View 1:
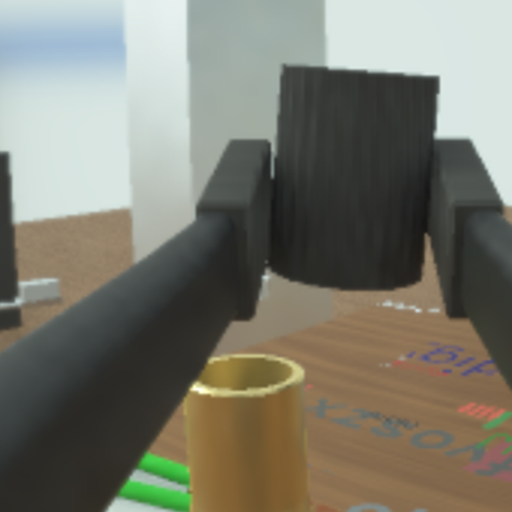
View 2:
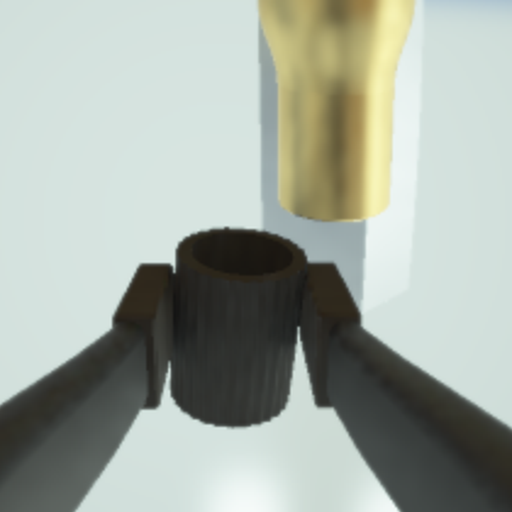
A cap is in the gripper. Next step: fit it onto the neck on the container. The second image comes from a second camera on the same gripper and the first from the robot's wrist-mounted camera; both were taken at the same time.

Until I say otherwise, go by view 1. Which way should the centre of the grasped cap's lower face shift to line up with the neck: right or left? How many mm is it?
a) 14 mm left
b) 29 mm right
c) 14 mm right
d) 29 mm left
a

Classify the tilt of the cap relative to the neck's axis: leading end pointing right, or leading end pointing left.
left

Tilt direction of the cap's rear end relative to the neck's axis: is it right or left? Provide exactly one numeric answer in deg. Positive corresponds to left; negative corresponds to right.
-6

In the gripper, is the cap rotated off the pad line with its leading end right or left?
left

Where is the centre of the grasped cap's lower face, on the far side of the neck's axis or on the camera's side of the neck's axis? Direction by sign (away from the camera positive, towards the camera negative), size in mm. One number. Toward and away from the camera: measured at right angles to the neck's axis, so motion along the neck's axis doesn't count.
7

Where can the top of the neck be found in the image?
(243, 372)

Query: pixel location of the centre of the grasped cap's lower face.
(344, 270)

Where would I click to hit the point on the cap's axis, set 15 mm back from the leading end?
(353, 158)

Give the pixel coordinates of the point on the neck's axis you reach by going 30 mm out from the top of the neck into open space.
(233, 136)

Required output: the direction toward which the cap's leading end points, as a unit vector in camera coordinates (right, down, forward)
[-0.08, 1.00, 0.02]

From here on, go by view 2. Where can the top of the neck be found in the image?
(334, 201)

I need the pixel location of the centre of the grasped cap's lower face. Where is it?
(242, 252)

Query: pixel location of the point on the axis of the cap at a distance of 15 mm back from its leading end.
(234, 335)

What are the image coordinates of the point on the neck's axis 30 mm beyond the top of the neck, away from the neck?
(327, 380)

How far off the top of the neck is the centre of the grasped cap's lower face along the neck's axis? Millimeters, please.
11 mm

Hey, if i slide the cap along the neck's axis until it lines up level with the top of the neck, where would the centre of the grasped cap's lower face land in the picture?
(240, 184)

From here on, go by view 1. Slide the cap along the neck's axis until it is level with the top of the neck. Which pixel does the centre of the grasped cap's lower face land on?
(346, 351)
